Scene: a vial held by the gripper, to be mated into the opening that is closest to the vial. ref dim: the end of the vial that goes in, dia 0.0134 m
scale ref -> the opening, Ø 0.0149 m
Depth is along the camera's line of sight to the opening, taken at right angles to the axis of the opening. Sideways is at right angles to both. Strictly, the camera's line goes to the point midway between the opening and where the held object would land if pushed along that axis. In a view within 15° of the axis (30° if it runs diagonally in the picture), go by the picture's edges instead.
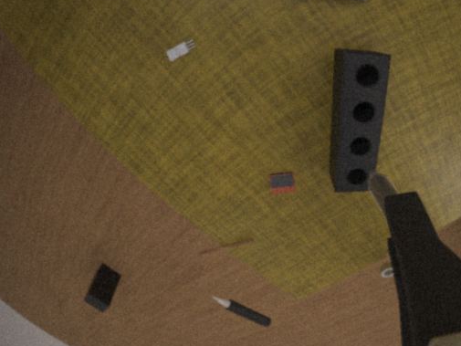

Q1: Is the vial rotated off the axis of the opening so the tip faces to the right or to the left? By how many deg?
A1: 2° left
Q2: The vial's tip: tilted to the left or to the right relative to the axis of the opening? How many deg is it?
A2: 2° left
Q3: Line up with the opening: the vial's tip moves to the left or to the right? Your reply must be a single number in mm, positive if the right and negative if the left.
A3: 2
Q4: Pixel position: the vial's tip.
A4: [372, 173]
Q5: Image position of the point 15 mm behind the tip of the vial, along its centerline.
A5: [380, 187]
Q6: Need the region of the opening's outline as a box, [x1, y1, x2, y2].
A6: [350, 137, 370, 156]
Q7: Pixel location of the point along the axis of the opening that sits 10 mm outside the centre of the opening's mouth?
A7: [364, 153]
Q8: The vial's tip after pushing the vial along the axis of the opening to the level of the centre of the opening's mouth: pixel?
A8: [357, 148]
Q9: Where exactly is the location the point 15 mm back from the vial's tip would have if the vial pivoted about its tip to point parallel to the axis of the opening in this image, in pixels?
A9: [379, 187]
